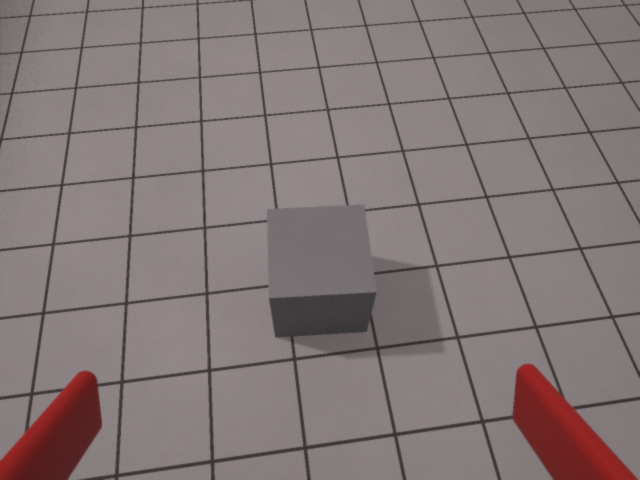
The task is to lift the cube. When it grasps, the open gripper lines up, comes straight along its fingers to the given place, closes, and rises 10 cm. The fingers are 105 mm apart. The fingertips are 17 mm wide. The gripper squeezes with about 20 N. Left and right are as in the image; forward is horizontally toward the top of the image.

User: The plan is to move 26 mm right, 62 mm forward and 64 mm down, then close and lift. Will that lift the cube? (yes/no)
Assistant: yes

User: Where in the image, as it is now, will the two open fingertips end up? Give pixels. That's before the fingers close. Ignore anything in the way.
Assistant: (247, 290) and (494, 287)
